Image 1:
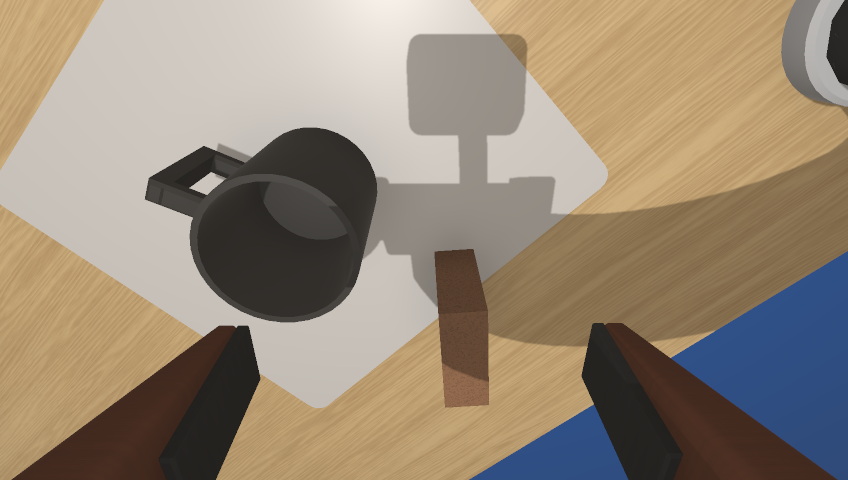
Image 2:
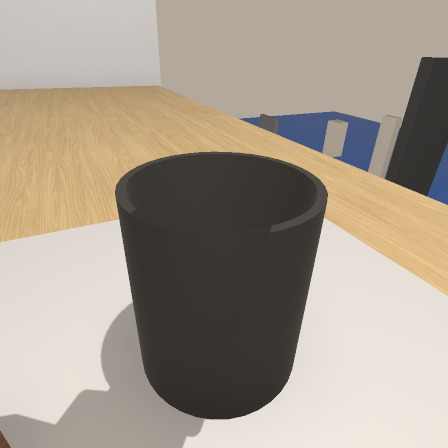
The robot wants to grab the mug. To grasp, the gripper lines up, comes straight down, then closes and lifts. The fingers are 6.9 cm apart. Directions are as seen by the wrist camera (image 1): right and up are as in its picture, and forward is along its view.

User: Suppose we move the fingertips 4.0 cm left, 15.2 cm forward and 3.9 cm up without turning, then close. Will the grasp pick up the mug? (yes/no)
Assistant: yes

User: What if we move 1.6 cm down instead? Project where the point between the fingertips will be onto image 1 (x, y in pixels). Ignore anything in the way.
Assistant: [421, 427]

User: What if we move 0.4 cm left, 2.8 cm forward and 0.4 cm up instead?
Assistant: [408, 310]

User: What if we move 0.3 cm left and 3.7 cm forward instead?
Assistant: [412, 318]

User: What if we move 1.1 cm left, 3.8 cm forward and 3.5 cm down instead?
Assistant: [383, 435]
